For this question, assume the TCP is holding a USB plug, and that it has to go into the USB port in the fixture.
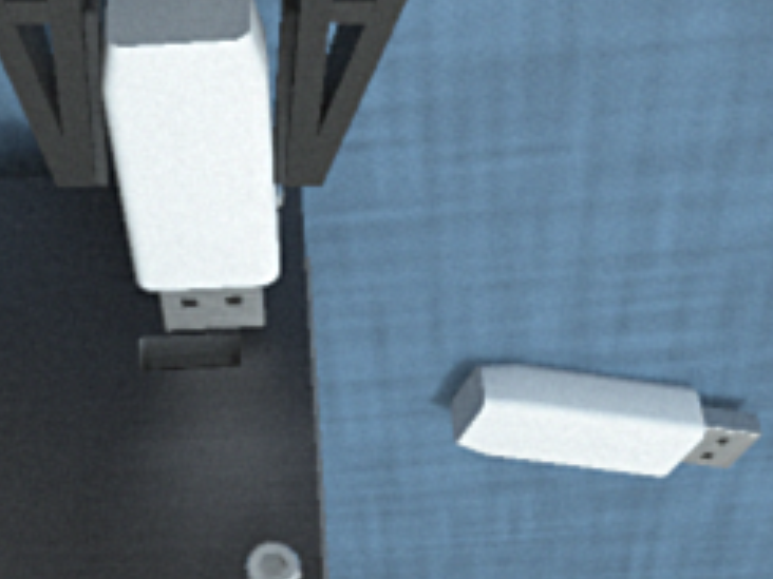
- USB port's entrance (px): [189, 352]
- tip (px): [214, 313]
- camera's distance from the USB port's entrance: 19.5 cm
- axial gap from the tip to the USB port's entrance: 2.9 mm
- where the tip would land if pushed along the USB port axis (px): [216, 327]
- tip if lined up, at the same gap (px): [187, 338]
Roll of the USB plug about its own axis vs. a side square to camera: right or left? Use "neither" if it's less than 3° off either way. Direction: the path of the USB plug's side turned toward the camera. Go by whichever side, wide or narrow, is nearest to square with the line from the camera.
left
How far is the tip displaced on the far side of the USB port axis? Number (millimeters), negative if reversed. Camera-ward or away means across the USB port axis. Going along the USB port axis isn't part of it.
3.1
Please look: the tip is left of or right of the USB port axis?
right
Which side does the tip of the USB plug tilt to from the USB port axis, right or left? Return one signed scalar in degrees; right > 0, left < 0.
0
